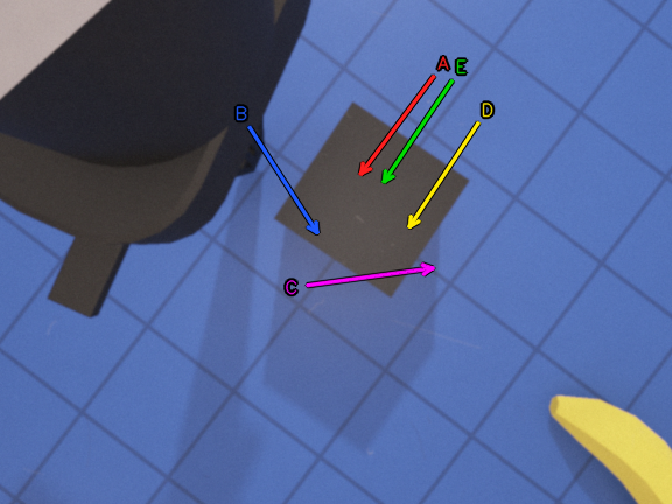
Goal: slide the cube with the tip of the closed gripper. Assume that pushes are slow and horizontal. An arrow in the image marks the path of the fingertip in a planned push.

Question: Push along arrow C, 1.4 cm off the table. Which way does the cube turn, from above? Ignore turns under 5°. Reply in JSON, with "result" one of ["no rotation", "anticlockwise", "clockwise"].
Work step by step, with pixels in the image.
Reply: The push goes from [307, 285] to [432, 268].
In the image, it goes mostly right.
The center of mass is at [367, 204].
The push's line passes below the center of mass.
Pushing right, below the center of mass, turns it counterclockwise.
Answer: {"result": "anticlockwise"}
